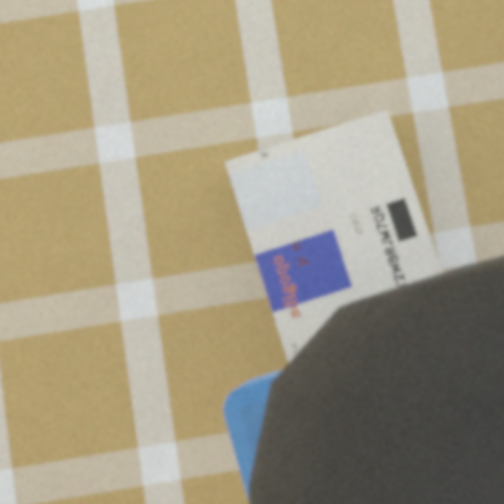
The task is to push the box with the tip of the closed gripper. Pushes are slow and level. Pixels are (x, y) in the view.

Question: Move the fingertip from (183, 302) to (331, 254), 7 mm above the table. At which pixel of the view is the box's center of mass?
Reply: (341, 246)

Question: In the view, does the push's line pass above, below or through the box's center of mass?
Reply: Through it

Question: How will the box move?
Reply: It slides along with almost no turn.
